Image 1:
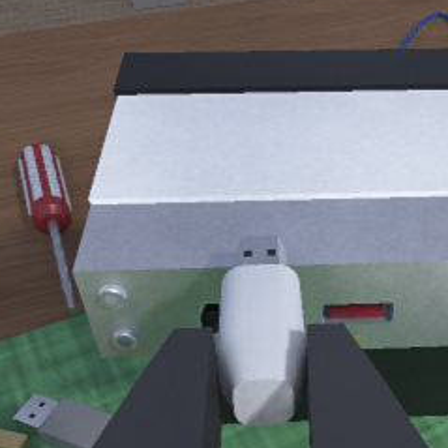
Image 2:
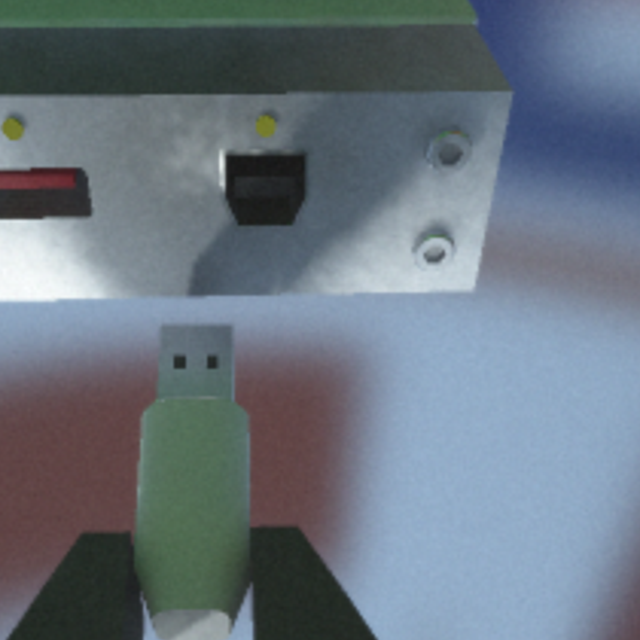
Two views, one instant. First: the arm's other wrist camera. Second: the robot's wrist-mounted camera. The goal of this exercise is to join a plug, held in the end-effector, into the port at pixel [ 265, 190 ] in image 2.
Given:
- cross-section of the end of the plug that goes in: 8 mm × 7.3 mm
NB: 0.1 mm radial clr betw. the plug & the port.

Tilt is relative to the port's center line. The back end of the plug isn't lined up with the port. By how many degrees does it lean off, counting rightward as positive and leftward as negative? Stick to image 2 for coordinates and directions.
-1.6°

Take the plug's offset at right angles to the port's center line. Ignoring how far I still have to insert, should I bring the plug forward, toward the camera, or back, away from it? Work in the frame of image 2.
I should bring it forward.

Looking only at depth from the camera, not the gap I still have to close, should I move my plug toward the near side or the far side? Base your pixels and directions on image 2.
Toward the near side.

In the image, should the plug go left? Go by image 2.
No

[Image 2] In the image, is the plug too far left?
Yes

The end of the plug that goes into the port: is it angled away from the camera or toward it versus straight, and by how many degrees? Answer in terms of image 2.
Toward the camera, 11.0°
